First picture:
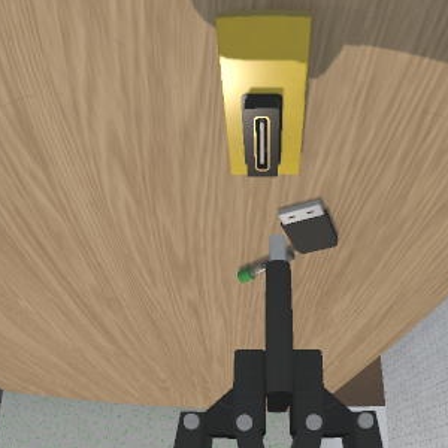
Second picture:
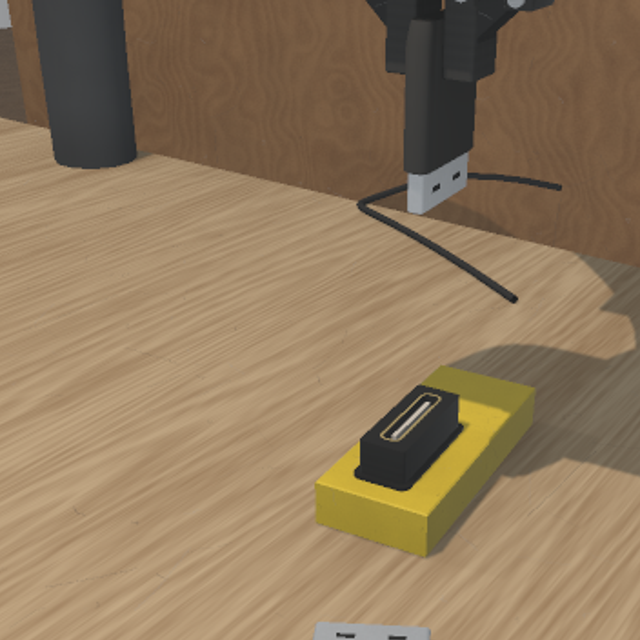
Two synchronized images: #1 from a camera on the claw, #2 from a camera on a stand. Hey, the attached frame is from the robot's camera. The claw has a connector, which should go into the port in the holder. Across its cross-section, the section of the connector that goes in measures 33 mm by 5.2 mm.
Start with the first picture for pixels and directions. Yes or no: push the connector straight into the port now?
No. Shift the connector 6.3 mm to the left. Then push it straight in.
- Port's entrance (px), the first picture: (262, 145)
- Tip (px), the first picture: (276, 262)
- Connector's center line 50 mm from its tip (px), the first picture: (278, 398)
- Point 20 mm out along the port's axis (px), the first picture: (261, 168)
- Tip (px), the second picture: (437, 198)
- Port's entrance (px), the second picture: (411, 416)
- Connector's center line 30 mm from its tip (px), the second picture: (442, 94)
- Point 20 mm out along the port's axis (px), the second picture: (413, 363)
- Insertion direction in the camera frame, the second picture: [-0.03, 0.86, 0.51]
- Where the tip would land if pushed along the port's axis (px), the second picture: (428, 420)
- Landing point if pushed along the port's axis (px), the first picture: (274, 144)
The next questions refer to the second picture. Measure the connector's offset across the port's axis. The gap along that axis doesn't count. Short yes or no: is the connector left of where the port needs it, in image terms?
No
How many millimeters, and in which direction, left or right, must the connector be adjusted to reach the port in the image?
5.8 mm, left
